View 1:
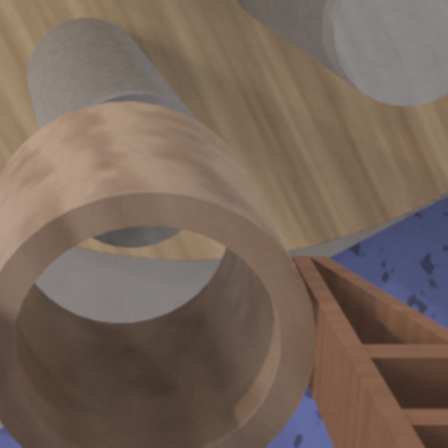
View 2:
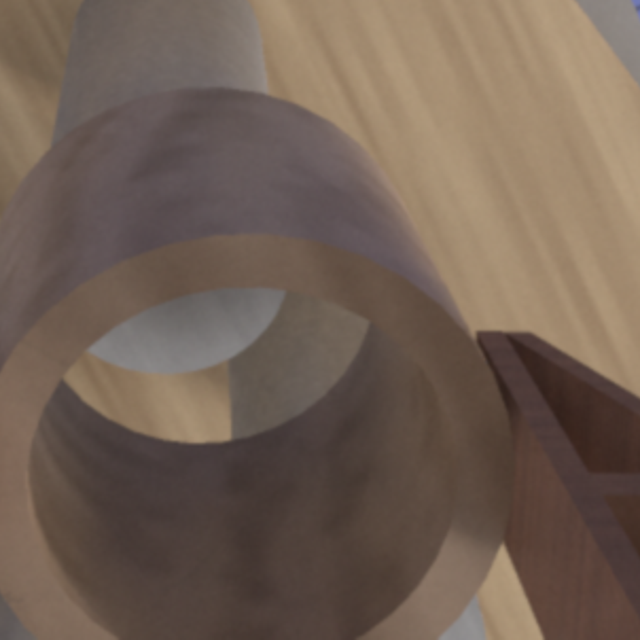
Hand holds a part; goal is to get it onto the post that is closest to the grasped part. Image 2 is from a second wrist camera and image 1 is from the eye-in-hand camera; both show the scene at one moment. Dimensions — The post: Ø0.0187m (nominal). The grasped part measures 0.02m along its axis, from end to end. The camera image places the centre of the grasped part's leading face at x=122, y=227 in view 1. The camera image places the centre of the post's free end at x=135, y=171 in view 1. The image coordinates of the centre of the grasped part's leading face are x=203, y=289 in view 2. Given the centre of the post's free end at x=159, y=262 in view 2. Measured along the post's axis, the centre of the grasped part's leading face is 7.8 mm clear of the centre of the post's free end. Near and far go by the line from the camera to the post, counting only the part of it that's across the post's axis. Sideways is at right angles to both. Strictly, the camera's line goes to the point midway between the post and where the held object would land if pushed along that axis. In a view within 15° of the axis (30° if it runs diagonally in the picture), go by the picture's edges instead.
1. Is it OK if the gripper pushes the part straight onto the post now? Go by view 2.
Not yet. Tilt the part's rear end 5.0° left and 3.3° farther from the camera, pivoting on its leading end. Move the part 3.0 mm left and 2.9 mm farther from the camera. Then guide it straight on.
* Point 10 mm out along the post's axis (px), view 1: x=154, y=209
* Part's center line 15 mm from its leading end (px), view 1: x=139, y=312
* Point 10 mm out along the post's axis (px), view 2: x=157, y=345
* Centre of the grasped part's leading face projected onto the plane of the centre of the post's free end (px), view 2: x=201, y=227
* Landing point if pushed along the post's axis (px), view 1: x=109, y=196
